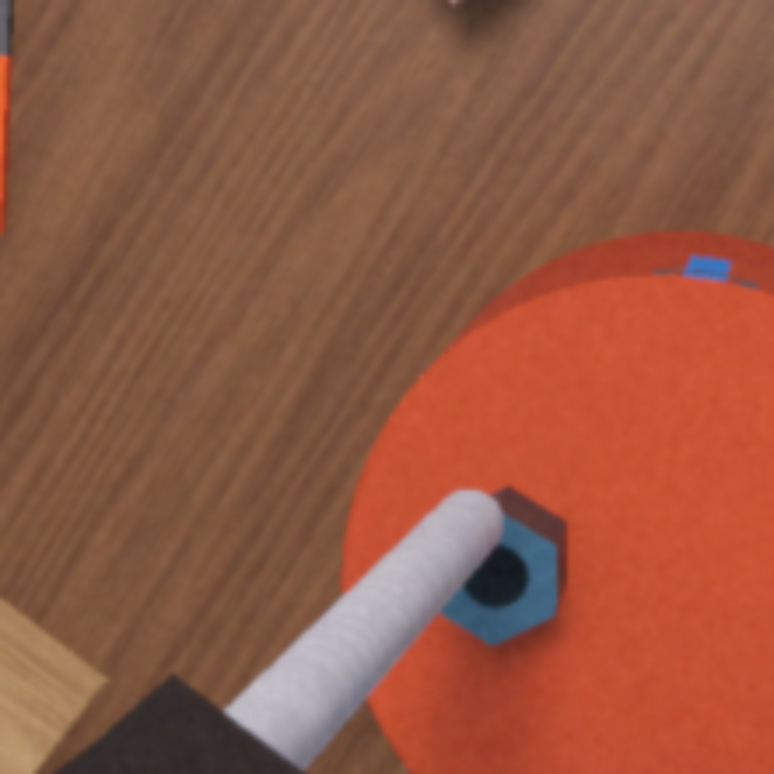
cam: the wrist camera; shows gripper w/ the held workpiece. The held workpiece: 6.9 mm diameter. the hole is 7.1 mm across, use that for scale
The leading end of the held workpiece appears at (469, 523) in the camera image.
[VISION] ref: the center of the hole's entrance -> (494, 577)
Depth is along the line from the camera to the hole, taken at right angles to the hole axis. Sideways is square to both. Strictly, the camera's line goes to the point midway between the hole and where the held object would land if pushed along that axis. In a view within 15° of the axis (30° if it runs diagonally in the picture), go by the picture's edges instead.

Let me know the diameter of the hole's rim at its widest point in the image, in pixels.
66 px
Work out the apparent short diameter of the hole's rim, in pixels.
62 px
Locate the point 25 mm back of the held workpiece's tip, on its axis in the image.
(414, 581)
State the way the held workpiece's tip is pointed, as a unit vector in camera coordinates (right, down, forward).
[0.10, -0.17, 0.98]
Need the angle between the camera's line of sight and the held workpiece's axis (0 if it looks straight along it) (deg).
17°
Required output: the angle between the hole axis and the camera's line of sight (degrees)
18°
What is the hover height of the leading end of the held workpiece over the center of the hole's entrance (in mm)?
15 mm
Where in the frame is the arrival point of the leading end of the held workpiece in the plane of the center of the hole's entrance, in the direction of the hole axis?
(490, 487)
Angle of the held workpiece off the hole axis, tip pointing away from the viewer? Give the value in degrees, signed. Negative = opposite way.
1
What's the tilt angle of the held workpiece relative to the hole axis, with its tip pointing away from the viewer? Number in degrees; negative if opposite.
1
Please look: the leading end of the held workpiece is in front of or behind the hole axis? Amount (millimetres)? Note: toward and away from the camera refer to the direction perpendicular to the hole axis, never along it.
In front, 9 mm
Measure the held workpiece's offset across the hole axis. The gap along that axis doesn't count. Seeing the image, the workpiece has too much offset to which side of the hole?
The left
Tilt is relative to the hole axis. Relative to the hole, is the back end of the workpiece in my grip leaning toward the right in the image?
No
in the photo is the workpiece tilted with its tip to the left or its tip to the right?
right
